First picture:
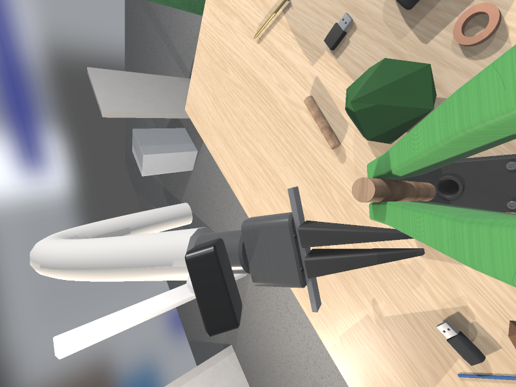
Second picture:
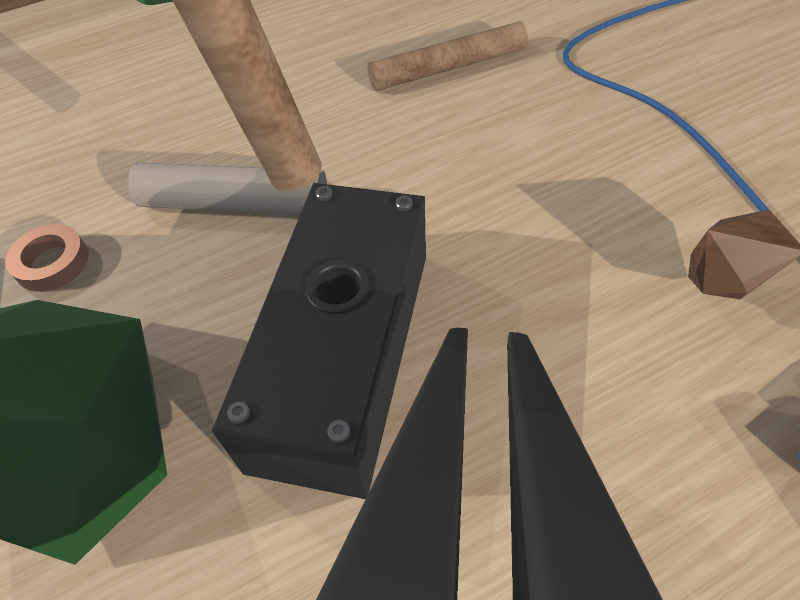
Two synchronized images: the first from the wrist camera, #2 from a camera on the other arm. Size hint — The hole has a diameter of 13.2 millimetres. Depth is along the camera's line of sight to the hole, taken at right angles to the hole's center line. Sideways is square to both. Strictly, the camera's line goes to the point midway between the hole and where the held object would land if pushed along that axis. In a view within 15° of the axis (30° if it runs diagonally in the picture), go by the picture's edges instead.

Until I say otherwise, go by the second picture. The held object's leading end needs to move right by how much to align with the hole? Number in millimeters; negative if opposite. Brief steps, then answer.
Leading end at (296,171), hole at (337,284)
Gap along the axis ≈ 43.1 mm
Pushed straight in, it lands at (323,283)
Its miss has a component of 13.3 px left
Scale that way ≈ 3.52 px/mm
Offset = 13.3 / 3.52 = 3.8 mm
Answer: 3.8
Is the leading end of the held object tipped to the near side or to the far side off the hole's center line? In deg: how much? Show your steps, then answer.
If it were straight, the held object would be seen about 48° from end-on
It's seen about 52° from end-on
Its tail end leans 52 - 48 = 4° to the far side, so its leading end points to the near side
Answer: near side, 4°
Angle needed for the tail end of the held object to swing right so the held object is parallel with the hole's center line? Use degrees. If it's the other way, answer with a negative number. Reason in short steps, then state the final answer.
Leading end at (296,171)
30 mm back along its center line: (240,57)
If it were straight, that would be at (267,55)
The difference has a component of 27.3 px left
At about 5.27 px/mm, that's 27.3 / 5.27 = 5.2 mm
Its tail end leans asin(5.2 / 30) = 10° that way, so its leading end points right
Answer: 10
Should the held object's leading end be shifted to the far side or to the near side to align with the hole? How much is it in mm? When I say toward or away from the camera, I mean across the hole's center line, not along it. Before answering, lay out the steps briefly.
The second picture: leading end at (296,171), hole at (337,284)
The first picture: leading end at (425,191), hole at (448,187)
Let g be the gap along the axis, d the offset away from the second picture's camera, and s the offset to the right in the second picture
s ≈ -3.8 mm
In the second picture it looks 27.3 mm out along the axis: 0.61 g + 0.79 d + 0.01 s = 27.3
In the first picture it looks 11.6 mm out along the axis: 0.3 g - 0.95 d + 0.05 s = 11.6
Solving: g = 43.2 mm, d = 1.2 mm
Answer: near side, 1.2 mm
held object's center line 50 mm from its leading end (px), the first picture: (387,190)
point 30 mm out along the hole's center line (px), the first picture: (433,194)
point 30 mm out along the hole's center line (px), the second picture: (321,211)
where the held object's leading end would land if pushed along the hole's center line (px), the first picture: (447,182)
